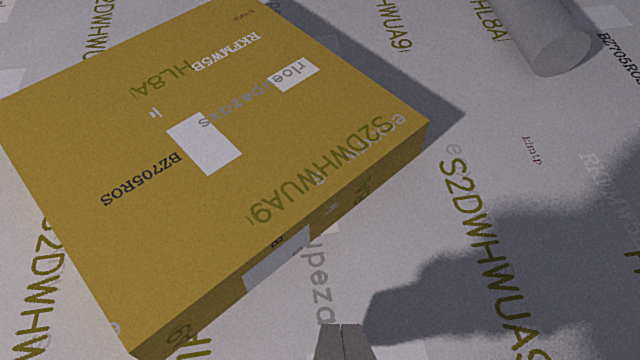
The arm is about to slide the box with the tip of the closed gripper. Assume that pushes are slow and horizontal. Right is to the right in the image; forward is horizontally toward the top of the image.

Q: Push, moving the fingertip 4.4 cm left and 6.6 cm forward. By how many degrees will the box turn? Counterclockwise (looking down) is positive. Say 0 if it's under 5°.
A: 0

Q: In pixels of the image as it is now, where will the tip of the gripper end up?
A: (225, 172)
